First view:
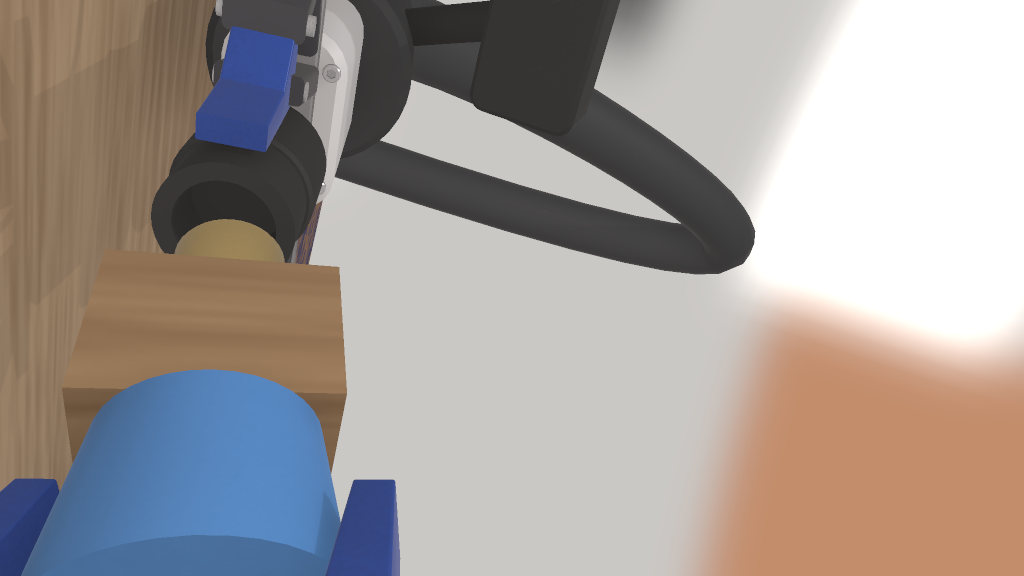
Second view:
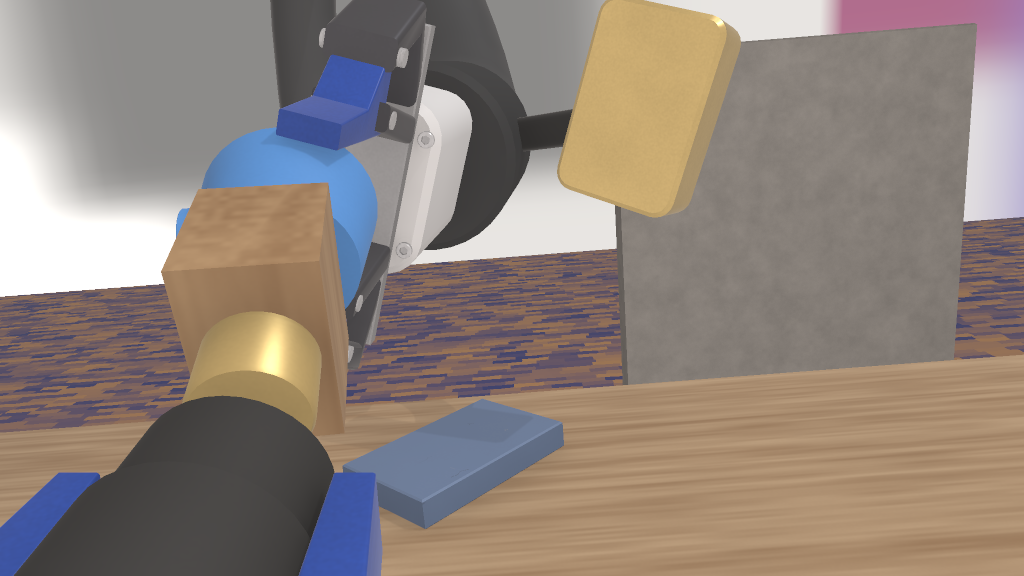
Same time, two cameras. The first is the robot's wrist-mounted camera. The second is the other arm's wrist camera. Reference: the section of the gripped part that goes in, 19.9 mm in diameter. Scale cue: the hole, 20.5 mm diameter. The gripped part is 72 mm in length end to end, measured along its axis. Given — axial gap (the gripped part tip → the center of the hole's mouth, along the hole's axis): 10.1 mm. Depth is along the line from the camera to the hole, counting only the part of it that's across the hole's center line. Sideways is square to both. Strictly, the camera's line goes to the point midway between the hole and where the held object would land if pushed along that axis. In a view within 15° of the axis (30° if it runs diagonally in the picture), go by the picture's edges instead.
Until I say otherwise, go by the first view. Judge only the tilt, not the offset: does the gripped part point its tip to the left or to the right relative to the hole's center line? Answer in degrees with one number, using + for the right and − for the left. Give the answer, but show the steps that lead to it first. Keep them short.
Tip at (230, 259)
50 mm back along its center line: (207, 475)
If it were straight, that would be at (144, 432)
The difference has a component of 77.1 px to the right
At about 7.51 px/mm, that's 77.1 / 7.51 = 10.3 mm
Its tail end leans asin(10.3 / 50) = 12° that way, so its tip points to the left
Answer: -12
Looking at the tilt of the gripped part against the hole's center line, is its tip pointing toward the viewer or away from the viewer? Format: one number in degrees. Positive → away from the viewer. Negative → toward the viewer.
-6
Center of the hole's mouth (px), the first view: (224, 227)
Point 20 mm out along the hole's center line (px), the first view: (197, 276)
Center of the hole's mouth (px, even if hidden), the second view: (237, 480)
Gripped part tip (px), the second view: (249, 419)
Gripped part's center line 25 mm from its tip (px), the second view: (268, 324)
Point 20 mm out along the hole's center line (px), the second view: (278, 404)
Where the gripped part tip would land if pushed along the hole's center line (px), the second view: (225, 459)
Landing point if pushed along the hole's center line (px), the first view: (242, 235)
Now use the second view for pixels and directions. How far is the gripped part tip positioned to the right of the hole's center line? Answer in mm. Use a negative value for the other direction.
-2.8
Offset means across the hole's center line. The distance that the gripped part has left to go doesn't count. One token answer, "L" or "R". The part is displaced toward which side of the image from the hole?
L
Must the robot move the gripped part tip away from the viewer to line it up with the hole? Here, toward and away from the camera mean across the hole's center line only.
Yes
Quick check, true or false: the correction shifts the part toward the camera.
False
